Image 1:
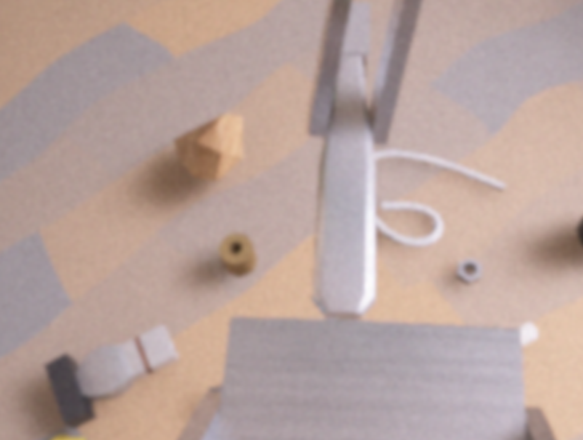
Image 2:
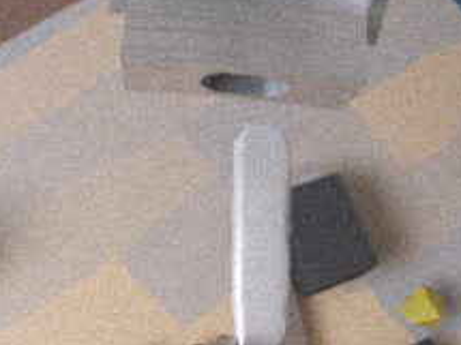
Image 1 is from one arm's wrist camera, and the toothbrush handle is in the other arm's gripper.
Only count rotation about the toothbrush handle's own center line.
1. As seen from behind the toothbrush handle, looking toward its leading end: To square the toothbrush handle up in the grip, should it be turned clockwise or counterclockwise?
counterclockwise
